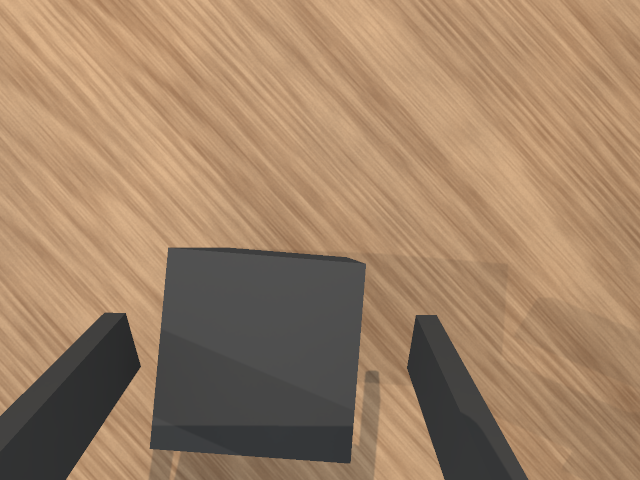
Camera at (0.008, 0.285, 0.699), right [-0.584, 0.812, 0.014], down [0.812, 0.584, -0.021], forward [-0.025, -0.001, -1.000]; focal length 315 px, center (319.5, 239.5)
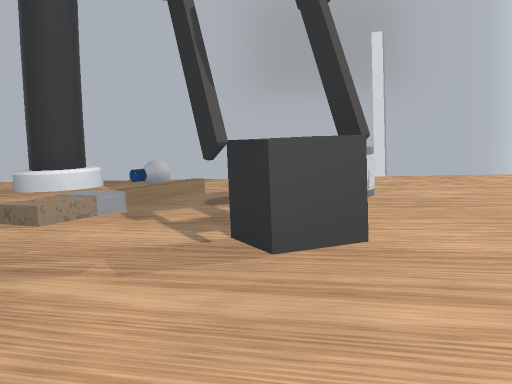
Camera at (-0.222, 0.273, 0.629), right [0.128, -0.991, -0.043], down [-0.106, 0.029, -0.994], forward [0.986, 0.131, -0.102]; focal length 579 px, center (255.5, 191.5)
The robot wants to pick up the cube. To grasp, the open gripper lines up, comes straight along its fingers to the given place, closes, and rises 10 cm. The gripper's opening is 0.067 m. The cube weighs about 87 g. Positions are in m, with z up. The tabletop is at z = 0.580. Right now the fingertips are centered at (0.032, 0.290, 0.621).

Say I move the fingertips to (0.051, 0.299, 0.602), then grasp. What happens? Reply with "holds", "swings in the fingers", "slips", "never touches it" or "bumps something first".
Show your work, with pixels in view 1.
Open fingertips: (158, 387) and (378, 388)
Their height above the table: 0.022 m
Way in: clear.
The fingers overlap it by 0.025 m from their tips.
Width at the pads: 0.046 m
Once gripped, the pads press on it head-on.
Weight: about 87 g
Center of mass: (272, 329)
The pads can hold that.
Answer: holds

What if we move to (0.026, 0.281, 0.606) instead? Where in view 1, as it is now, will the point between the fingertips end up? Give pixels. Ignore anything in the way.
(268, 288)

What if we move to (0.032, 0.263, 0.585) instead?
(225, 265)

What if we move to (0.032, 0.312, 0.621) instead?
(347, 388)
